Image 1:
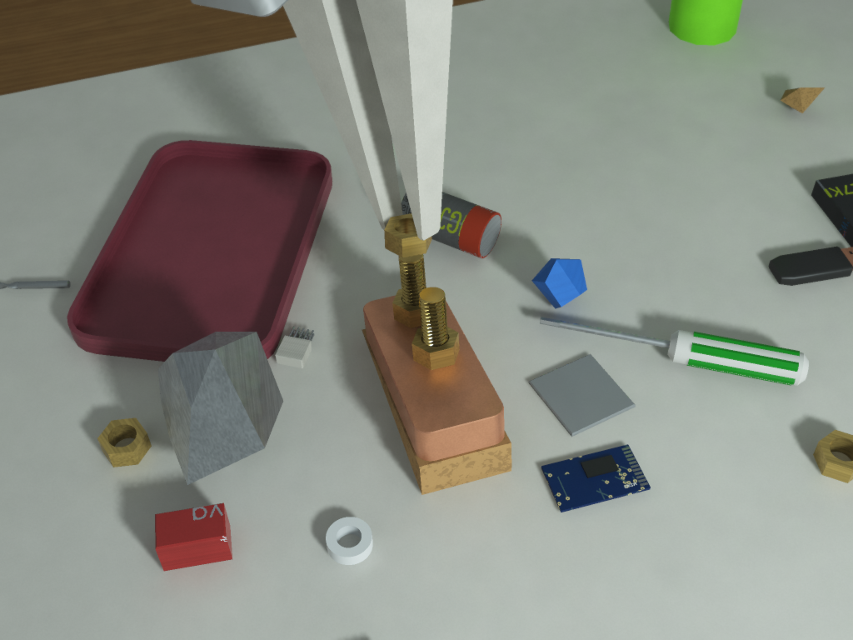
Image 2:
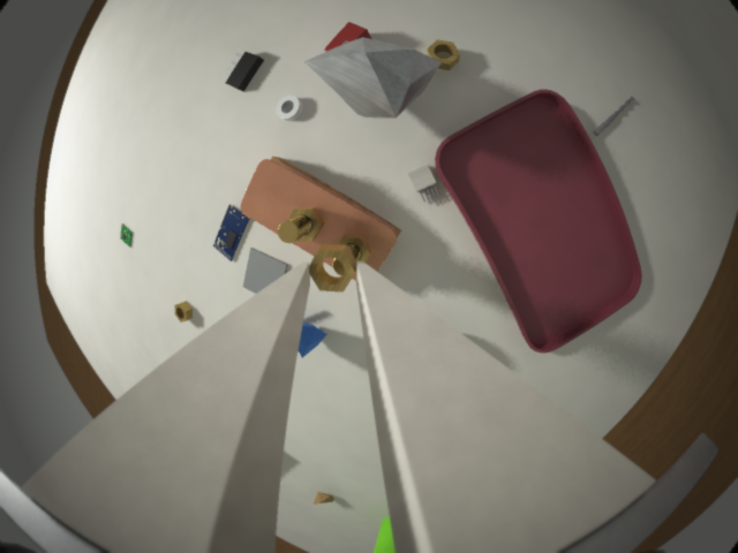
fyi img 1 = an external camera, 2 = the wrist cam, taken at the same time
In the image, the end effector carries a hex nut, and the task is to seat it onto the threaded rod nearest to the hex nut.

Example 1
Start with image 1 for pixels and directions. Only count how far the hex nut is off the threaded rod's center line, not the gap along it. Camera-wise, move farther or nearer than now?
Farther
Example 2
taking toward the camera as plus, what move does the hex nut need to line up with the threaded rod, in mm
-3.6 mm
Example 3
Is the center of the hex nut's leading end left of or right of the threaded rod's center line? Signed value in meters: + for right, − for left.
-0.0007
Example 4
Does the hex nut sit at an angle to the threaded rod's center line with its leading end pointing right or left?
Left
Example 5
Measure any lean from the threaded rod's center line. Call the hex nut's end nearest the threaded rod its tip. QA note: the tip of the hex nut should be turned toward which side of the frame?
Right
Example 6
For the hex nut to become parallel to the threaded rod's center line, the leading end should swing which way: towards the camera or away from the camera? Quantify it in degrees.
Towards, 1°
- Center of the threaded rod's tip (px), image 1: (410, 255)
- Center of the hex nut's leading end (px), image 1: (408, 244)
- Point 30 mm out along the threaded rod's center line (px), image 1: (405, 199)
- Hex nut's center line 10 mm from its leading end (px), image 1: (407, 226)
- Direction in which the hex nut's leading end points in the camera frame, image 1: [0.02, 0.79, 0.61]
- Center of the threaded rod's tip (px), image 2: (343, 265)
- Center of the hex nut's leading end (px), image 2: (336, 264)
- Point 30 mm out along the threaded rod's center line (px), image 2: (330, 286)
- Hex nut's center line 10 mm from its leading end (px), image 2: (330, 271)
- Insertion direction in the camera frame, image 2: [0.09, -0.32, 0.94]
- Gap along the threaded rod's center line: 0.0081 m
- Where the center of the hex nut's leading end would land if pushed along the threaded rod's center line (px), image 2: (339, 259)
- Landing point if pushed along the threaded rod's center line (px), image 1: (409, 259)
